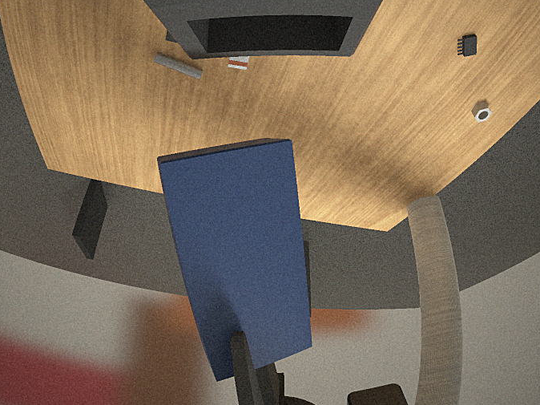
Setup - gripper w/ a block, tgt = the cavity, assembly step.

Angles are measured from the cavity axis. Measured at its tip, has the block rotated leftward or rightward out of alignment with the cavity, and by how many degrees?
Leftward, 8.3°

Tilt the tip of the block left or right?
Right

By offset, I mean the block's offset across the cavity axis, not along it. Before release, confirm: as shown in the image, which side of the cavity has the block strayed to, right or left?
Left

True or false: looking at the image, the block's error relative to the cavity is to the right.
False

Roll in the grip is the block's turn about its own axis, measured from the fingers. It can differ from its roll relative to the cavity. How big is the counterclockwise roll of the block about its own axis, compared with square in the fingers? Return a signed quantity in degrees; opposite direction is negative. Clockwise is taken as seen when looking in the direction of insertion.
-25.4

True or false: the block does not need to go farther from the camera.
True

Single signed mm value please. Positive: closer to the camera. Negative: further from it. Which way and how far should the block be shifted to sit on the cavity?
20.6

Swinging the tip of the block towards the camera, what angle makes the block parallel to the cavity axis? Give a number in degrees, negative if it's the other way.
-10.7

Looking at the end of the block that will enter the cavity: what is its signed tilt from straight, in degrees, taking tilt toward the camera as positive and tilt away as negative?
10.7°

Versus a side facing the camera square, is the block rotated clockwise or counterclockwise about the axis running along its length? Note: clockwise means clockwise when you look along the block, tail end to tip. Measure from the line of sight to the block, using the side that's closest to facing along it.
Clockwise

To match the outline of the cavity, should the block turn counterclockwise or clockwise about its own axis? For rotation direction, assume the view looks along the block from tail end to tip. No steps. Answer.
Counterclockwise

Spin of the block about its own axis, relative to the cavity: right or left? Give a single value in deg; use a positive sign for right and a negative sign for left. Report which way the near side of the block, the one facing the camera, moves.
25.4
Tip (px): (220, 147)
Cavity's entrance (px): (270, 34)
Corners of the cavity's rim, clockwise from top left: (186, 20), (353, 16), (338, 51), (206, 53)
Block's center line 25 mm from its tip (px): (231, 220)
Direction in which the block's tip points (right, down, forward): [-0.13, -0.97, -0.19]
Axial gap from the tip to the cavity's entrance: 30.0 mm
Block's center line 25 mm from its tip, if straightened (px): (220, 224)
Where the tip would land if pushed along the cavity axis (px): (222, 60)
